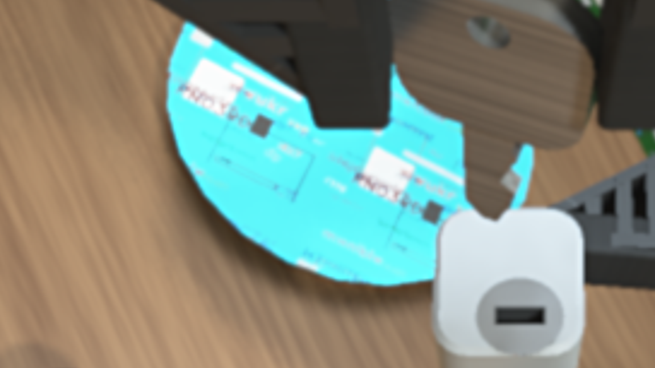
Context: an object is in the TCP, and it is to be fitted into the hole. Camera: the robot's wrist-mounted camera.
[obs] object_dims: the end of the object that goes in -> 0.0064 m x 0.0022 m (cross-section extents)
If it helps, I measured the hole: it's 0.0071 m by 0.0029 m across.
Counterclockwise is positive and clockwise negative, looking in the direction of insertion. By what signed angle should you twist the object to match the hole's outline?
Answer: +19.7°
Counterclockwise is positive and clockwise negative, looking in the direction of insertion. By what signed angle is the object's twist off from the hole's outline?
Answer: -19.7°
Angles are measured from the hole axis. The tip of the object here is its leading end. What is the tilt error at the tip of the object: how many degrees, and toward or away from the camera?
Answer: 6.8° away from the camera
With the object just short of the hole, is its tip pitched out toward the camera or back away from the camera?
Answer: Back away from the camera
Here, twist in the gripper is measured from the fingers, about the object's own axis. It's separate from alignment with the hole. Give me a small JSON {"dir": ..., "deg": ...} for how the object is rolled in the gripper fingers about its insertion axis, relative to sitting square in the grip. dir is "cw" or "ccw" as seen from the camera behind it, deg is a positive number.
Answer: {"dir": "cw", "deg": 19.7}
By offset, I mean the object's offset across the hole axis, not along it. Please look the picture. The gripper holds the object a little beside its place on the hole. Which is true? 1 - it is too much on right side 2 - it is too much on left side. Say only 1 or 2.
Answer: 2
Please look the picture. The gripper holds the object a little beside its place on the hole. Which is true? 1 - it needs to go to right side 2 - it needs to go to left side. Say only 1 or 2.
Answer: 1
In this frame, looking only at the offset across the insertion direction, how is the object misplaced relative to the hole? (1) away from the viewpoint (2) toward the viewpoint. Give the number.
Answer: 1
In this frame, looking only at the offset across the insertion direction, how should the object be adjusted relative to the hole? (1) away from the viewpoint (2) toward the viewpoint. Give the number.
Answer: 2
